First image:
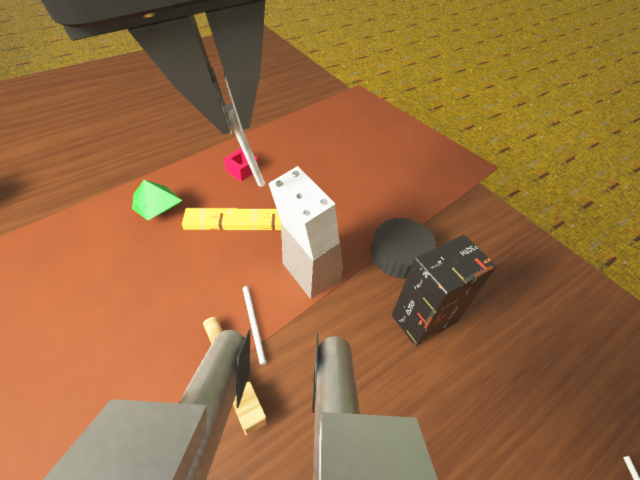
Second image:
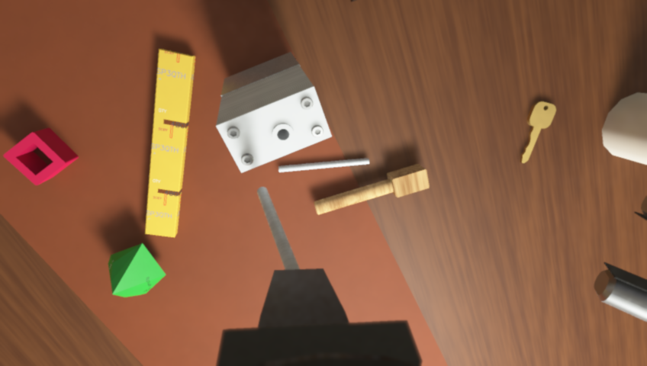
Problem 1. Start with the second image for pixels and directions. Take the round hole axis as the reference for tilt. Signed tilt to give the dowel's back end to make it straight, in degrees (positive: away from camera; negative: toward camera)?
-3°
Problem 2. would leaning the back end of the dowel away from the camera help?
no
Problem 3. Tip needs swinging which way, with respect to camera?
Away from the camera.
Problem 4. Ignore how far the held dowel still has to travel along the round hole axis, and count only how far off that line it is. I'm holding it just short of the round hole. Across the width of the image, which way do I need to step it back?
To the right.
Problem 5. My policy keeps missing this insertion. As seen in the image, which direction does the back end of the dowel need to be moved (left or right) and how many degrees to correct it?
Left, 8 degrees
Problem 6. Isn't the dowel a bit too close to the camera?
No
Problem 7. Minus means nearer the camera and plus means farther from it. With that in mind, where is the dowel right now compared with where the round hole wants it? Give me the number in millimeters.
+21.6 mm
